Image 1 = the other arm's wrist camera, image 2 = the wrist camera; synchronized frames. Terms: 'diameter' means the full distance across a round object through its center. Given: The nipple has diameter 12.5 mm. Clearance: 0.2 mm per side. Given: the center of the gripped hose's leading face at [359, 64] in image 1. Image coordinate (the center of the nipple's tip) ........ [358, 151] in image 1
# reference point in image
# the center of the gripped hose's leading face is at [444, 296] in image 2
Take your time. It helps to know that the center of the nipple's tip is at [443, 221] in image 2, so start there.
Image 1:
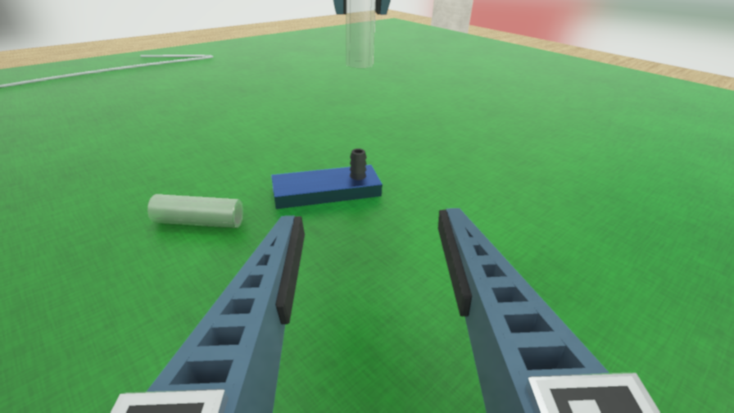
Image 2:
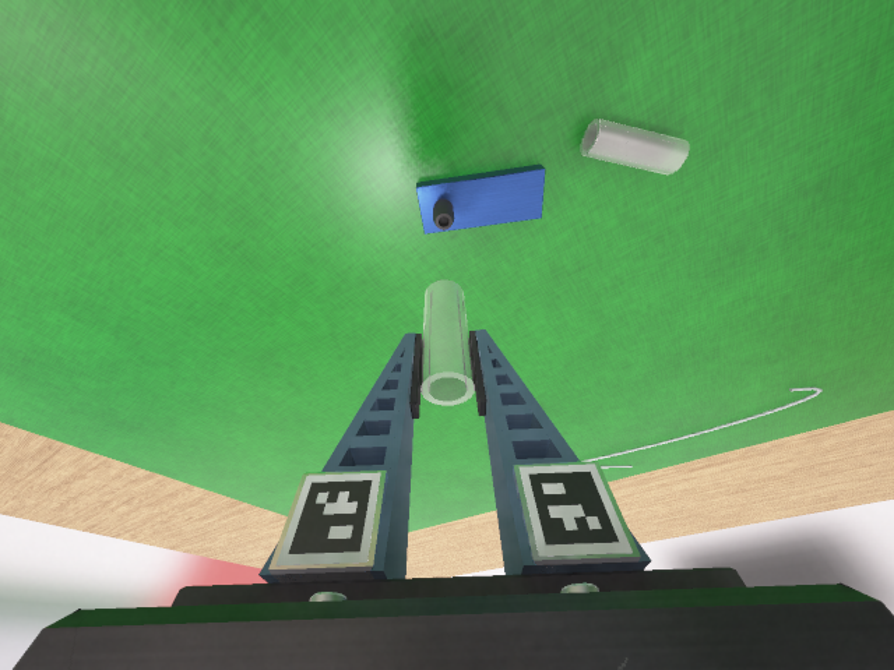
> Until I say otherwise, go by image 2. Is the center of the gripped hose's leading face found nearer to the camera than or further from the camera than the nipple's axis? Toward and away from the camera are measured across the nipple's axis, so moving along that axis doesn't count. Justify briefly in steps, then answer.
Image 2: leading end at [444, 296], nipple at [443, 221]
Image 1: leading end at [359, 64], nipple at [358, 151]
Let g be the gap along the axis, d the offset away from image 2's camera, and s the offset to the right in image 2
s ≈ -1.4 mm
In image 2 it looks 32.3 mm out along the axis: 0.38 g + 0.92 d + 0.01 s = 32.3
In image 1 it looks 55.7 mm out along the axis: 0.89 g + 0.45 d - 0.07 s = 55.7
Solving: g = 56.5 mm, d = 11.8 mm
Answer: Further
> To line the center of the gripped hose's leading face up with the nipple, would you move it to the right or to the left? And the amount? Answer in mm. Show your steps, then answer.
Leading end at [444, 296], nipple at [443, 221]
Gap along the axis ≈ 56.5 mm
Pushed straight on, it lands at [442, 241]
Its miss has a component of 2.4 px to the left
Scale that way ≈ 1.71 px/mm
Offset = 2.4 / 1.71 = 1.4 mm
Answer: Right, 1.4 mm
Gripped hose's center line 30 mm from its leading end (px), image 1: [360, 13]
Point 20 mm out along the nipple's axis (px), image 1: [358, 124]
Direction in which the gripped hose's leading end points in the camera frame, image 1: [-0.03, 0.82, 0.57]
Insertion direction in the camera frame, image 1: [-0.03, 0.82, 0.57]
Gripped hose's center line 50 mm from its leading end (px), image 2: [447, 381]
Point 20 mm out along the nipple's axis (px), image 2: [444, 237]
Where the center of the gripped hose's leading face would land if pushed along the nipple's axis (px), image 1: [357, 144]
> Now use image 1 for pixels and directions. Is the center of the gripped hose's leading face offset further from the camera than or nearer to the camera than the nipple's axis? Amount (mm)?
Further, 11.7 mm
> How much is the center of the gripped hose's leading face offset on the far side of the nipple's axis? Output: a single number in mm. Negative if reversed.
11.7
